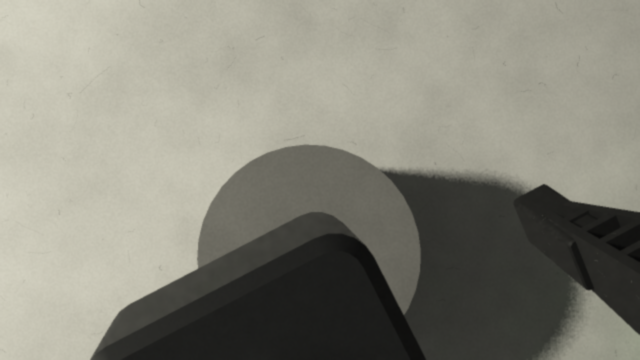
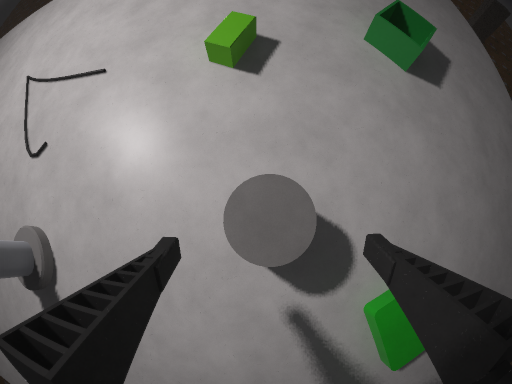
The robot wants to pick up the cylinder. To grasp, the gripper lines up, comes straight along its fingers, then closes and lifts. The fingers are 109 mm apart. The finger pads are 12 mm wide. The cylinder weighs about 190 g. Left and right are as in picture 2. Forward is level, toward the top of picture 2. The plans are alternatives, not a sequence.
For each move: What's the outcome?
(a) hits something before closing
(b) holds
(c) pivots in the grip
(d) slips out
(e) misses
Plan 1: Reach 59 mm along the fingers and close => b
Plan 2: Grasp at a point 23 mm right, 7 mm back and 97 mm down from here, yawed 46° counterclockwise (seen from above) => a
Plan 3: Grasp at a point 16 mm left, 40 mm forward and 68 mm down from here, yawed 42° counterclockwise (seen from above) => b
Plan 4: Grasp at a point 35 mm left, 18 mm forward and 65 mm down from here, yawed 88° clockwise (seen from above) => d
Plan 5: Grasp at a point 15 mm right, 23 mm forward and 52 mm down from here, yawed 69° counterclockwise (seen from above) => b
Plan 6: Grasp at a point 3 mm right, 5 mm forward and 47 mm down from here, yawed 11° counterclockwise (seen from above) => b
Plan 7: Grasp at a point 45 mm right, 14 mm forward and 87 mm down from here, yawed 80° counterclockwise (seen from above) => e
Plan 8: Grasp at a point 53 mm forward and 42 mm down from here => d
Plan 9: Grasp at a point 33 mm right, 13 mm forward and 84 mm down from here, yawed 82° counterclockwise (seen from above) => d
